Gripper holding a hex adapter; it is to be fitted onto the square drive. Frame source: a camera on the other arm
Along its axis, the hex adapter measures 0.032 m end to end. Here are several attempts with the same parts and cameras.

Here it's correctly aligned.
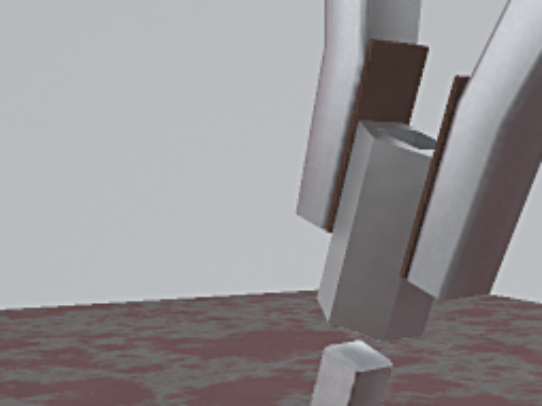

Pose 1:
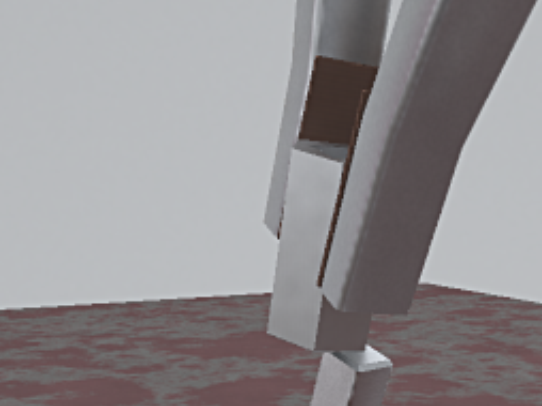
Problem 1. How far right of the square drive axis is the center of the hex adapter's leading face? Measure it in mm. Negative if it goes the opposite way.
-8
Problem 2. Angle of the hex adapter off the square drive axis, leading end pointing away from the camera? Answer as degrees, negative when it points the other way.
-4
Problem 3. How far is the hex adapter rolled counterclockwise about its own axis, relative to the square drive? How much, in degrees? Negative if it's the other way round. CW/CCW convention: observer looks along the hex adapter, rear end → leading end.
-17
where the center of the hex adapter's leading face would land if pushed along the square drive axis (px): [316, 341]

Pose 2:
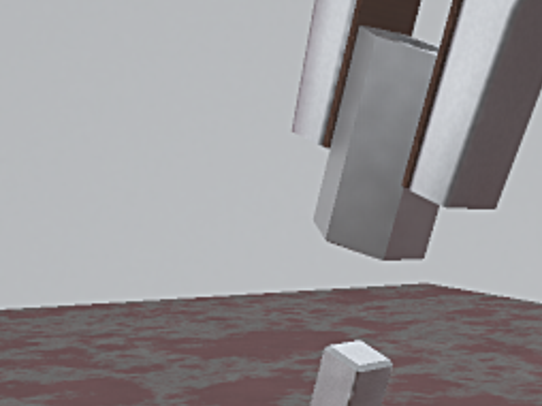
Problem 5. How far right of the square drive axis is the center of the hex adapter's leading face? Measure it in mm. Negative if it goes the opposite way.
-4
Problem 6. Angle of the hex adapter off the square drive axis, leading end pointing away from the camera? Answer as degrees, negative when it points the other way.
-2
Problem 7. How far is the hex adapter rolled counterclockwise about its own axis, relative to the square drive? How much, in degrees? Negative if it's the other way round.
0
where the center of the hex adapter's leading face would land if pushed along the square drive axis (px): [339, 351]
